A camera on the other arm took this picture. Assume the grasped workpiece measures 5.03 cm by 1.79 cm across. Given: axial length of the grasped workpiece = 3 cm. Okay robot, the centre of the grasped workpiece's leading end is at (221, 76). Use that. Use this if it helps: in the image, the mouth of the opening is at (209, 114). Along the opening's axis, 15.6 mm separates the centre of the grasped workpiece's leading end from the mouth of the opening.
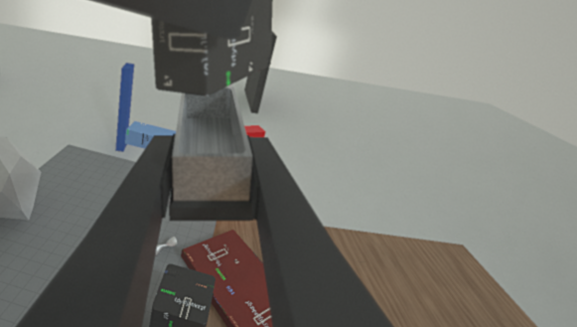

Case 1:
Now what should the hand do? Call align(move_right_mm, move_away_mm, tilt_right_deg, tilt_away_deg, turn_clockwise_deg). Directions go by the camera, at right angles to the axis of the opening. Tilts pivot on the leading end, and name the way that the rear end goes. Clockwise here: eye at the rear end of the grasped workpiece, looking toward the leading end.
align(-3.7, 2.5, 2, -7, -31)
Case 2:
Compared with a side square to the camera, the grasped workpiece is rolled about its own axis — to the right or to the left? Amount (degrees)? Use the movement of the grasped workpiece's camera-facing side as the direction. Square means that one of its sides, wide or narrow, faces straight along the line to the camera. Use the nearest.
27° left
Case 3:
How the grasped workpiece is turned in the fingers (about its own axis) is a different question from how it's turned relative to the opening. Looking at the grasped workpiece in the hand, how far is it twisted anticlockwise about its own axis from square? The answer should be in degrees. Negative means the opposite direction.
-31
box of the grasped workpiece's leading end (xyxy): [156, 63, 269, 96]
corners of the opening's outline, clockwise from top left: (185, 87), (231, 88), (246, 153), (177, 153)
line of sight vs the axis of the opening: 64°
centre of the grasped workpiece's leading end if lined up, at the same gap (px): (210, 73)
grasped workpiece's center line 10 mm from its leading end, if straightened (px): (222, 47)
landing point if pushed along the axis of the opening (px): (220, 117)
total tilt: 8°
